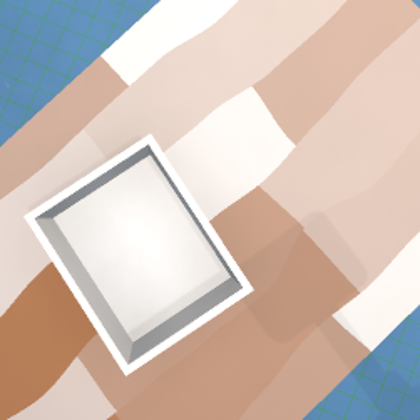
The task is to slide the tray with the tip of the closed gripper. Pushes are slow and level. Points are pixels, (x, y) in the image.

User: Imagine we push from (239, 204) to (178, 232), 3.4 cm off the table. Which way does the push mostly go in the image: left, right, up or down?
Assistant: left

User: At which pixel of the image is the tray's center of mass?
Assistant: (140, 249)

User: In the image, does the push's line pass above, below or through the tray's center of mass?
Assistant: Through it

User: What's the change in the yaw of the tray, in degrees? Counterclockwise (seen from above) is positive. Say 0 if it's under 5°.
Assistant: 0
